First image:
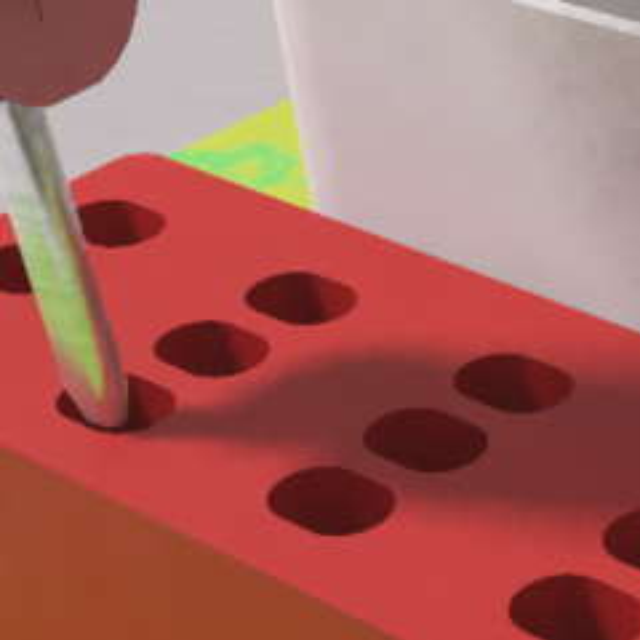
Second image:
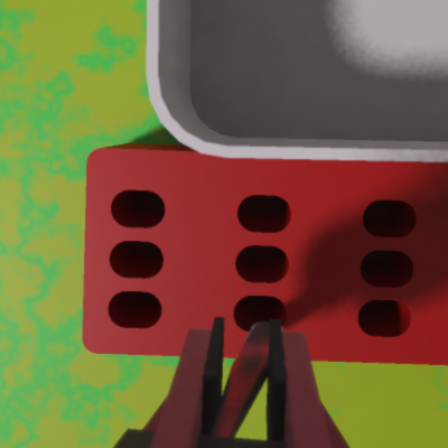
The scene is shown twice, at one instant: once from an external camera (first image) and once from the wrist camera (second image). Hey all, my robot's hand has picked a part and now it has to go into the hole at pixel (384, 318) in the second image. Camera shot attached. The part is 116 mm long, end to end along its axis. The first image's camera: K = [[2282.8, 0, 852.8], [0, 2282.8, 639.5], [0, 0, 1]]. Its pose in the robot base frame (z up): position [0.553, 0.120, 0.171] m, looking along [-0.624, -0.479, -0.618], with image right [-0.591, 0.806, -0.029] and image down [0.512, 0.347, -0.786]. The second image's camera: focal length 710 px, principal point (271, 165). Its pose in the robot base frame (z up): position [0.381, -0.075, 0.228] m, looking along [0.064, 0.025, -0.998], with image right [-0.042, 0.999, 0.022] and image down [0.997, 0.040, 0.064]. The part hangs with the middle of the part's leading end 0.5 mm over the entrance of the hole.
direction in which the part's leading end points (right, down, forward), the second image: [0.10, -0.02, 0.99]
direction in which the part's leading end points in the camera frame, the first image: [0.11, 0.84, 0.53]
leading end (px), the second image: (268, 326)
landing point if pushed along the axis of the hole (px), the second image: (268, 326)
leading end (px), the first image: (106, 418)
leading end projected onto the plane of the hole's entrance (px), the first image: (107, 422)
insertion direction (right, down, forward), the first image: [0.03, 0.79, 0.62]
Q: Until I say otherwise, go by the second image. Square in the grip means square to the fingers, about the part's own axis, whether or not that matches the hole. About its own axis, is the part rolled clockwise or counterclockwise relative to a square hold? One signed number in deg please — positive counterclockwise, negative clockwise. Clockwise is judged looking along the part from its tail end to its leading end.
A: -0.1
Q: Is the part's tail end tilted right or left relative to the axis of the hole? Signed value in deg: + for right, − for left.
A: -5.8
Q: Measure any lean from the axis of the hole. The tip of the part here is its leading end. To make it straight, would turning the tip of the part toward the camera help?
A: Yes
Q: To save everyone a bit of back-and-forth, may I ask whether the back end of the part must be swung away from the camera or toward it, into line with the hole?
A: Away
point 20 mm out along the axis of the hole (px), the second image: (399, 341)
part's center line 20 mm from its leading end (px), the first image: (52, 244)
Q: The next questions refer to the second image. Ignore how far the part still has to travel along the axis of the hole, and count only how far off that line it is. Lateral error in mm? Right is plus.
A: -30.0 mm
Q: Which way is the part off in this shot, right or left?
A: It's off to the left.
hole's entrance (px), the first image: (331, 500)
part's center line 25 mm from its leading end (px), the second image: (257, 352)
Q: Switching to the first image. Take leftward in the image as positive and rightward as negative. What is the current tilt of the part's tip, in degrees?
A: -2.1°
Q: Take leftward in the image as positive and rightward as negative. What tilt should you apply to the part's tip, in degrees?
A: 2.1°
